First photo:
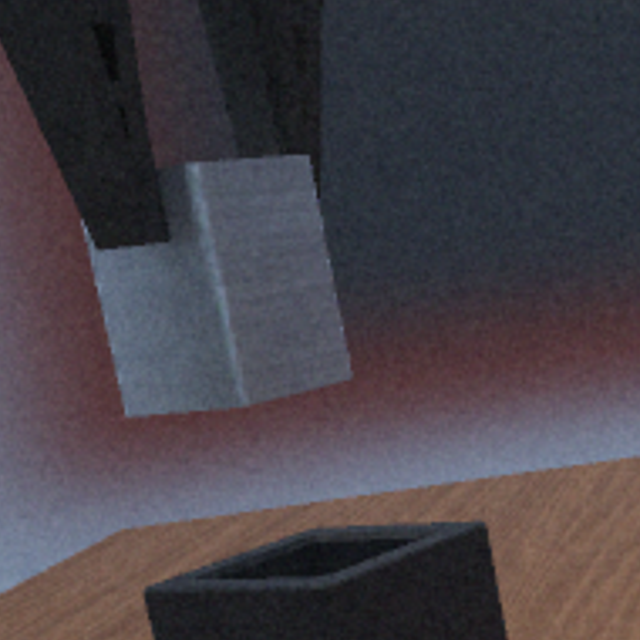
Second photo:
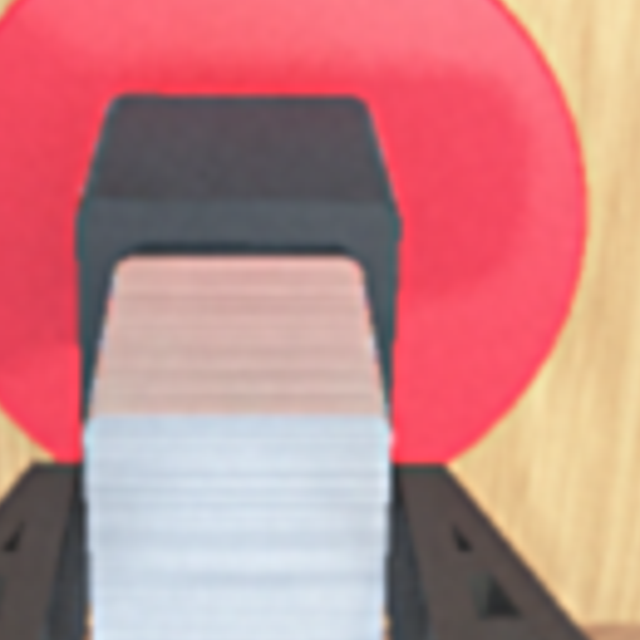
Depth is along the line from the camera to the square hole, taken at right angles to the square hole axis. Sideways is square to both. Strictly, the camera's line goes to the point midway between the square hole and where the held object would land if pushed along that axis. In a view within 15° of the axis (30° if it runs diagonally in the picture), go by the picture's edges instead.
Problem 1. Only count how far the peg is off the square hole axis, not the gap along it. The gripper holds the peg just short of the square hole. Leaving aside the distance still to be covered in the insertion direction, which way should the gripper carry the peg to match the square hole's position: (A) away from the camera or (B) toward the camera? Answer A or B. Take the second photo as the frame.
A
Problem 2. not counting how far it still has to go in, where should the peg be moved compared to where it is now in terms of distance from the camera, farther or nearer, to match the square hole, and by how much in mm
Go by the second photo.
farther, 8 mm
